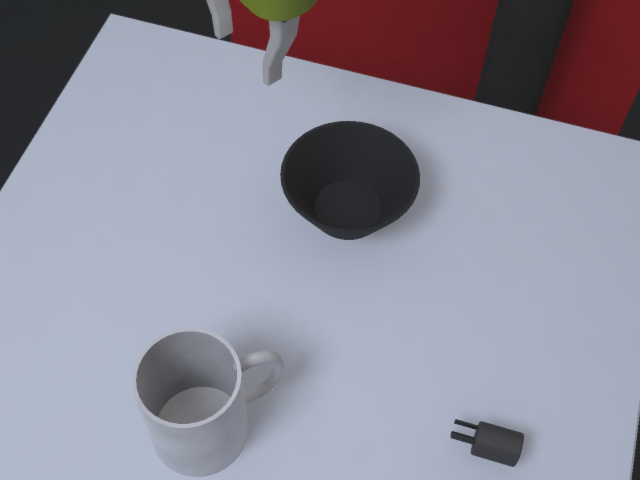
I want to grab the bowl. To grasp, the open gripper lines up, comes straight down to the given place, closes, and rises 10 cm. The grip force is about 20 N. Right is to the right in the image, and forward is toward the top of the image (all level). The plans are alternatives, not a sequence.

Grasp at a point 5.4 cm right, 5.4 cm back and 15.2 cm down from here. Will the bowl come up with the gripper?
No.

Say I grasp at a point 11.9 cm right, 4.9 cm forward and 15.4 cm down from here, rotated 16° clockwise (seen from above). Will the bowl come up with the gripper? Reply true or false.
false
